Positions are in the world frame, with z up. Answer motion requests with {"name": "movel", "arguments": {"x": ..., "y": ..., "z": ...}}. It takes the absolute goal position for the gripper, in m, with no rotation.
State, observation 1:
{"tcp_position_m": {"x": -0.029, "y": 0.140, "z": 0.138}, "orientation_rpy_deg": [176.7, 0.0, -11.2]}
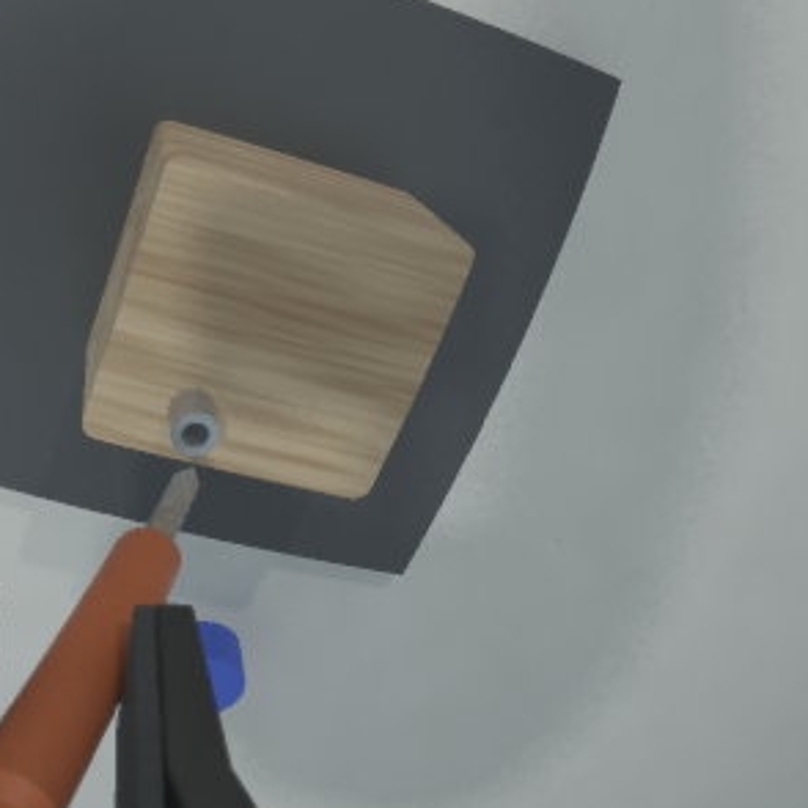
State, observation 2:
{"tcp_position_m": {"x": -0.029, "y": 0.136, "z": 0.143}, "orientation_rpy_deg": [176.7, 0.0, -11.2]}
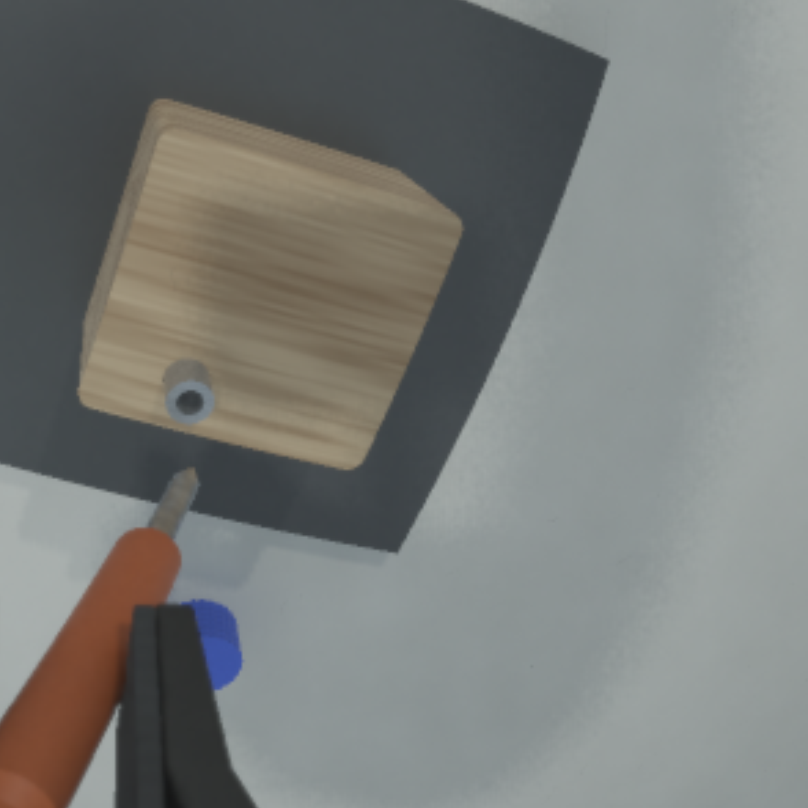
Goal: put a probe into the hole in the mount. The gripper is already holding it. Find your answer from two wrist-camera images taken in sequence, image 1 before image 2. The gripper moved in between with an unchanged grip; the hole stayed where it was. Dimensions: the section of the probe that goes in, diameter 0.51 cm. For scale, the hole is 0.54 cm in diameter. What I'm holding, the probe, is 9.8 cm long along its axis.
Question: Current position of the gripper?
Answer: {"x": -0.029, "y": 0.136, "z": 0.143}
